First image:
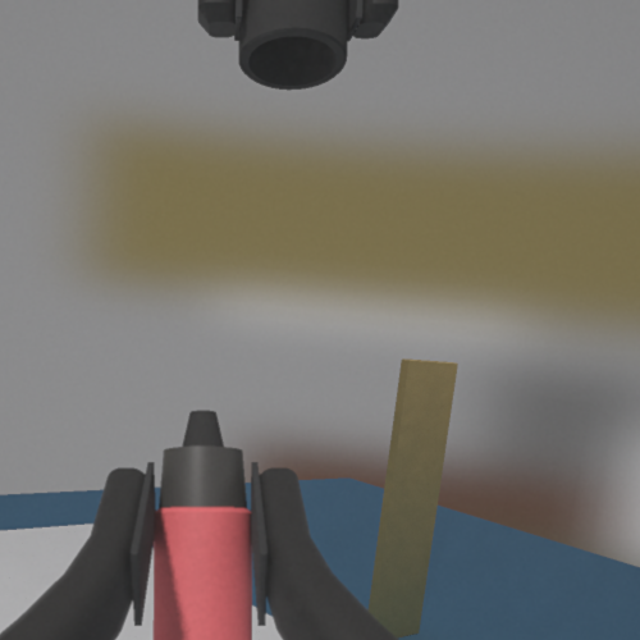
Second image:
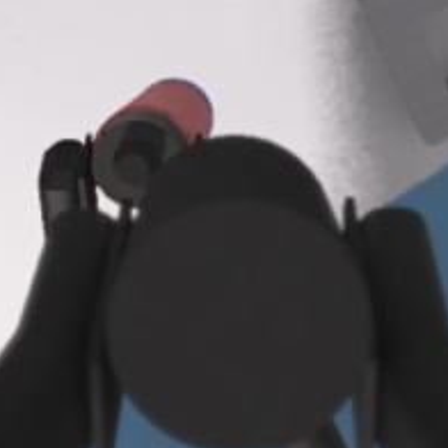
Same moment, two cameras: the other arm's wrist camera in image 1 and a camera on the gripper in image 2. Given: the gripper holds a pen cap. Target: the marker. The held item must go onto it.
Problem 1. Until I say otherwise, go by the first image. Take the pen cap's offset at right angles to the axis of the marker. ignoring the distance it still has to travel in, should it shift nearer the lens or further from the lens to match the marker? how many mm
nearer the lens, 1.8 mm

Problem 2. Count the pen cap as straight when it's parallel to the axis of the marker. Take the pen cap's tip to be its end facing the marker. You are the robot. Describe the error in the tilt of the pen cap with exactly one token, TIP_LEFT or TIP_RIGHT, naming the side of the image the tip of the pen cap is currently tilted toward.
TIP_LEFT

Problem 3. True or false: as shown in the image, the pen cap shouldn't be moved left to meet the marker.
False

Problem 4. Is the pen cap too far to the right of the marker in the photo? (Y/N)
Y

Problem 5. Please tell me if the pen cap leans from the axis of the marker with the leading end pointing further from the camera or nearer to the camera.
Further
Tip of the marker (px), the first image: [203, 412]
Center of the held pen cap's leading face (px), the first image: [292, 62]
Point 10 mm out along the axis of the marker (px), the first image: [203, 341]
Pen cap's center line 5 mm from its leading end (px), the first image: [293, 29]
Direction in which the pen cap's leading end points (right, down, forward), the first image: [-0.03, 1.00, -0.06]
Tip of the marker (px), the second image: [132, 170]
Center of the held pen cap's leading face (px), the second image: [234, 231]
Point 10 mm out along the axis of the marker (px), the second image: [124, 180]
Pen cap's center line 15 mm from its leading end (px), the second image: [236, 274]
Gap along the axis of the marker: 5.21 cm
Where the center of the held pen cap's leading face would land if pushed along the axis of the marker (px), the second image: [243, 159]
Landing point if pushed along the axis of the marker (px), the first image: [295, 413]

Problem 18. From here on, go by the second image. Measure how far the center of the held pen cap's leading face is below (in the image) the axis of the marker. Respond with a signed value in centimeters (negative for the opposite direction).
-0.12

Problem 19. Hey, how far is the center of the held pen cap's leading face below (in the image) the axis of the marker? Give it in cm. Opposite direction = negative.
-0.12
